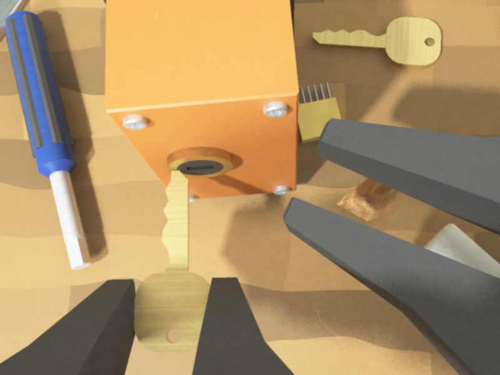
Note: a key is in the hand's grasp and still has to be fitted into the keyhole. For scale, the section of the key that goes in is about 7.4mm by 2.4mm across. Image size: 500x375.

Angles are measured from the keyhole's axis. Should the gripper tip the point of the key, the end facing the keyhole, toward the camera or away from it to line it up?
Away from it
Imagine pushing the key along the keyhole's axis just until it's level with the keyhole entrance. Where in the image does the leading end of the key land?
(175, 170)
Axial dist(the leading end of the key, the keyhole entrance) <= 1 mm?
yes
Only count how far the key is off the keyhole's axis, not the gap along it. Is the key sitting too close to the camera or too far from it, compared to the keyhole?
Too far
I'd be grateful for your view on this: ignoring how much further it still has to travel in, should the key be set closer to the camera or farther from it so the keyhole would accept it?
closer
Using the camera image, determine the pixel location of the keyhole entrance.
(200, 167)
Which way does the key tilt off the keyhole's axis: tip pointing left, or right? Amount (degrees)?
right, 2 degrees
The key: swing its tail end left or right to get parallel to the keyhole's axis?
right
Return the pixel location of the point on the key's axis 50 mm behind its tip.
(174, 351)
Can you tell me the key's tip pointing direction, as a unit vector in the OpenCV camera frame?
[-0.03, -0.97, 0.25]
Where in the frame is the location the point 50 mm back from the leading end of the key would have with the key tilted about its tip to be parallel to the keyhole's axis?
(180, 351)
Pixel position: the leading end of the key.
(175, 171)
